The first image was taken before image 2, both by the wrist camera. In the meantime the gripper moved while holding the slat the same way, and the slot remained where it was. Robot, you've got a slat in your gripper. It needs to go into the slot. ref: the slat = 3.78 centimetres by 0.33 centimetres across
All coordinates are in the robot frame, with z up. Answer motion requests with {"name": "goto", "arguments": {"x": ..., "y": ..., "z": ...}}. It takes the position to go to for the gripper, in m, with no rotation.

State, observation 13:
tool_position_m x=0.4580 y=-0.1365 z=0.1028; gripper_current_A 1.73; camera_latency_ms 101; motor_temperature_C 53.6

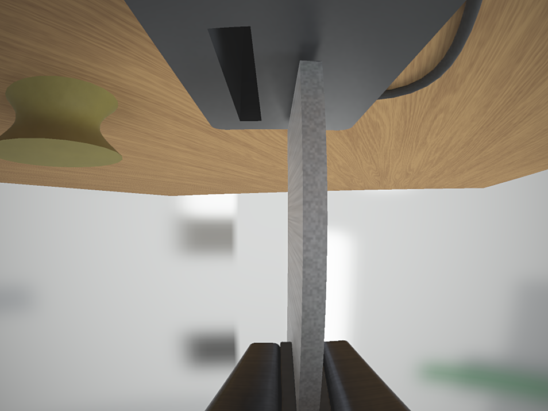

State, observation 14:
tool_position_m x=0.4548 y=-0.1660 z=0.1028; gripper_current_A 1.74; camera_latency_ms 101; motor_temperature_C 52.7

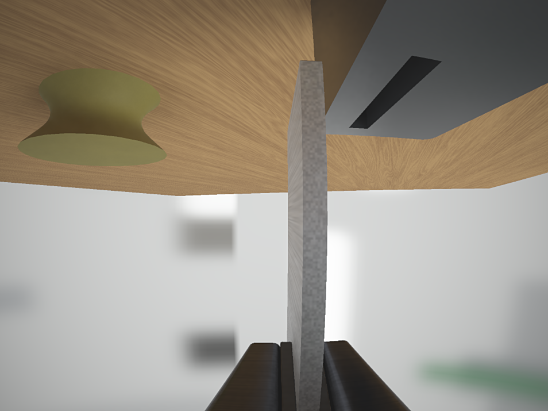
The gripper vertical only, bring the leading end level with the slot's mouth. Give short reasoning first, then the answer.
Now at x=0.4548 y=-0.1660 z=0.1028
Move by x=0.0000 y=0.0000 z=-0.0015
x: 0.4548 + 0.0000 = 0.4548
y: -0.1660 + 0.0000 = -0.1660
z: 0.1028 - 0.0015 = 0.1013
Answer: {"name": "goto", "arguments": {"x": 0.4548, "y": -0.1660, "z": 0.1013}}
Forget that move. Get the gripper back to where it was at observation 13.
{"name": "goto", "arguments": {"x": 0.4580, "y": -0.1365, "z": 0.1028}}
